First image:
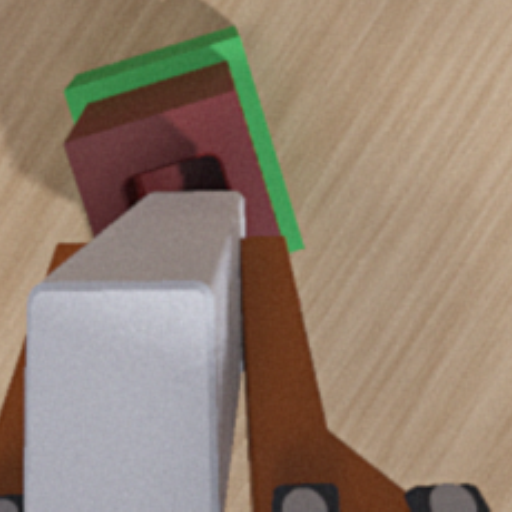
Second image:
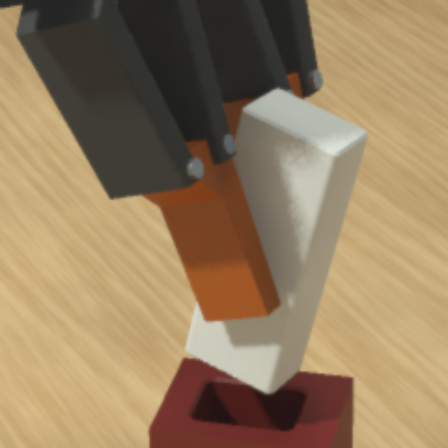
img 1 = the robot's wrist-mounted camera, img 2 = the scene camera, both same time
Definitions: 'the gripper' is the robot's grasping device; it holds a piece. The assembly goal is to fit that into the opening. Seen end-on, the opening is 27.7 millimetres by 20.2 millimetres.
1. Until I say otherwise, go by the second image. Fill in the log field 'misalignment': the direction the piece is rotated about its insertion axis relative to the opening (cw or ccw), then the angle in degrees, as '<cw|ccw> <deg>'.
cw 15

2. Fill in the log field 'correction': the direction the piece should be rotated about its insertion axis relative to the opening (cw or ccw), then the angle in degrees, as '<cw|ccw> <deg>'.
ccw 15

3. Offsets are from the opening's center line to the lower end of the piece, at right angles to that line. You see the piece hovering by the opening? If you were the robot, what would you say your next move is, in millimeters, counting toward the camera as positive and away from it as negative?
-0.8 mm

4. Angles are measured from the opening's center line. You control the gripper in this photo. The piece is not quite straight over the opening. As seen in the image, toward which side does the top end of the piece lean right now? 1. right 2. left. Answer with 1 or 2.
1

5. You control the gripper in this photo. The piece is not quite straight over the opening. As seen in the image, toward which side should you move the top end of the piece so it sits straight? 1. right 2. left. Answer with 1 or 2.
2

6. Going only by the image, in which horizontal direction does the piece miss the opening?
Leftward
